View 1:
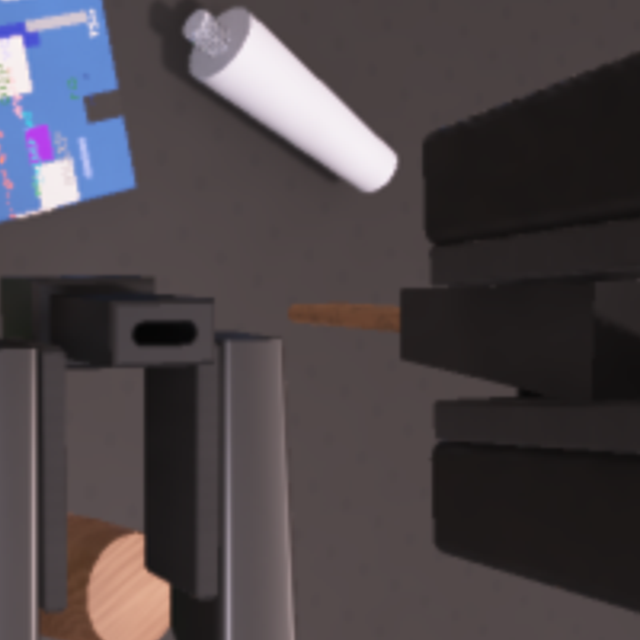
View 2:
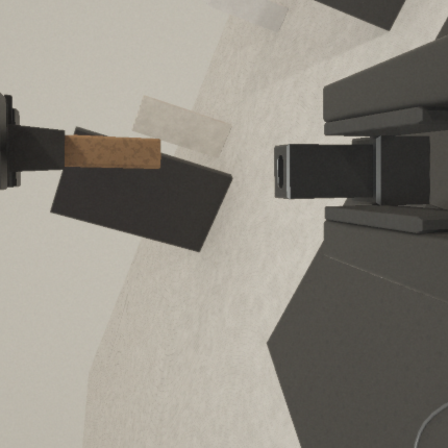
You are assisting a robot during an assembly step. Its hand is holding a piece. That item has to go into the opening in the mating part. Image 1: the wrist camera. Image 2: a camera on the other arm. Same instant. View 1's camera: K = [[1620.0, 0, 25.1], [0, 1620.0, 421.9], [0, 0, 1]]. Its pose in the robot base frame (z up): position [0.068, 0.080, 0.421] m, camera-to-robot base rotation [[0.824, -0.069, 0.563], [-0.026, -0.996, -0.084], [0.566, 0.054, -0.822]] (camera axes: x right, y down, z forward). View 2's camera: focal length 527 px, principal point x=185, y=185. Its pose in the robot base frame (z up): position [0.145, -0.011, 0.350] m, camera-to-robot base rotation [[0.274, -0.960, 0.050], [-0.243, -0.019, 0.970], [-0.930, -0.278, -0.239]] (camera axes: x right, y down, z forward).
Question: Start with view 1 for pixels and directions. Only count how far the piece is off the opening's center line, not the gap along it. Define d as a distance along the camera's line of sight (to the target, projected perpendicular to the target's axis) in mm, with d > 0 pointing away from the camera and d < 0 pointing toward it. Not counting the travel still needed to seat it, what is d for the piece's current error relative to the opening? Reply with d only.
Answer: 2.9
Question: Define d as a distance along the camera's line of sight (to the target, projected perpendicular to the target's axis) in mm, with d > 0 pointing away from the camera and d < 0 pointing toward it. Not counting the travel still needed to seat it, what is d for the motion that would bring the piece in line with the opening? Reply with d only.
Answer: -2.9
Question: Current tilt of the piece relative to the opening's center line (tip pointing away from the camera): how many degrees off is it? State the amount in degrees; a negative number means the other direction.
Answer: -1.8
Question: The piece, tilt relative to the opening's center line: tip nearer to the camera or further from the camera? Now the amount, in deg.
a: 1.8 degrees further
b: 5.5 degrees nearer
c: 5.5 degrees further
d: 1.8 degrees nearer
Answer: d
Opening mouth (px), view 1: x=165, y=333
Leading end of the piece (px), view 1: x=317, y=312
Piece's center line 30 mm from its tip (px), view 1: x=582, y=334
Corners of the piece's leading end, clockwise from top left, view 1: x=286, y=304, x=348, y=302, x=347, y=320, x=286, y=322
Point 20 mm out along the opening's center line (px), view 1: x=268, y=347
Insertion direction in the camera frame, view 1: [-0.30, -0.11, 0.95]
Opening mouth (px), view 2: x=280, y=171
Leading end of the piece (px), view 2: x=159, y=153
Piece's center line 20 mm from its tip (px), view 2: x=39, y=149
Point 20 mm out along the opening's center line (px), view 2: x=171, y=172
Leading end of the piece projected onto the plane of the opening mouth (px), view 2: x=273, y=153
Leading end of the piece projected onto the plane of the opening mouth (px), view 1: x=200, y=302
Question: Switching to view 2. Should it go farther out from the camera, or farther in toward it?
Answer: Farther in toward the camera, 2.7 mm.
